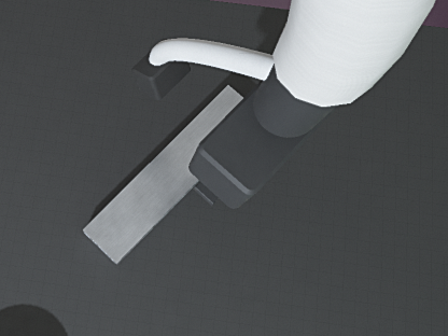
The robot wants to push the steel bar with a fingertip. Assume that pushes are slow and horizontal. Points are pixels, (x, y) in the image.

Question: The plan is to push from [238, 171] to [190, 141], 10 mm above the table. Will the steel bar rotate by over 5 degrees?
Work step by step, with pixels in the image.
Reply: In the image, it goes mostly left.
The center of mass is at [173, 173].
The push's line passes above the center of mass.
Pushing left, above the center of mass, turns it counterclockwise.
Answer: Yes
